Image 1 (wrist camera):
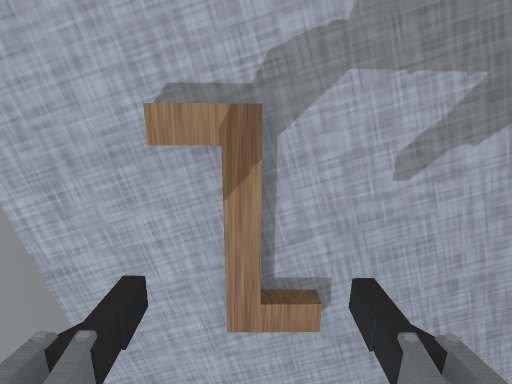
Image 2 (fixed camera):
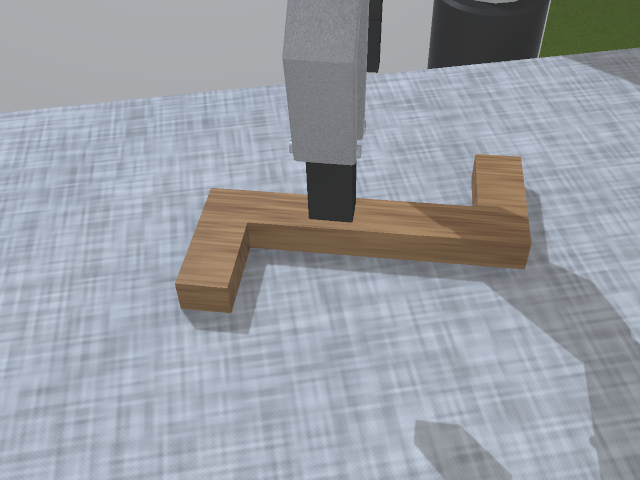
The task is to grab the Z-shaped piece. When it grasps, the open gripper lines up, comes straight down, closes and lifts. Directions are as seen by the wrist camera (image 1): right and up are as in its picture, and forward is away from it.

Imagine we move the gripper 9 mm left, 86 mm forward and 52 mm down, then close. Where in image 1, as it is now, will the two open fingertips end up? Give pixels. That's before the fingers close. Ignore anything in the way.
(176, 319) and (304, 320)

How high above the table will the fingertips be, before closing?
7 mm

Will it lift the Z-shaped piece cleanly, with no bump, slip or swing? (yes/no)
no

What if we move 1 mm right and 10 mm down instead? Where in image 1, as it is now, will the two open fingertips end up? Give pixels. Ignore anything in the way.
(149, 310) and (352, 312)

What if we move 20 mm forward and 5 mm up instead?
(160, 270) and (338, 272)

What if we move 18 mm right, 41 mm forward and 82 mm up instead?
(198, 142) and (357, 145)

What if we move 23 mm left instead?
(102, 291) and (305, 292)

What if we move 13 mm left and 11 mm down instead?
(121, 312) and (324, 314)

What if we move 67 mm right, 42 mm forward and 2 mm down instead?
(274, 271) and (431, 273)

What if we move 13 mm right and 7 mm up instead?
(172, 277) and (375, 279)
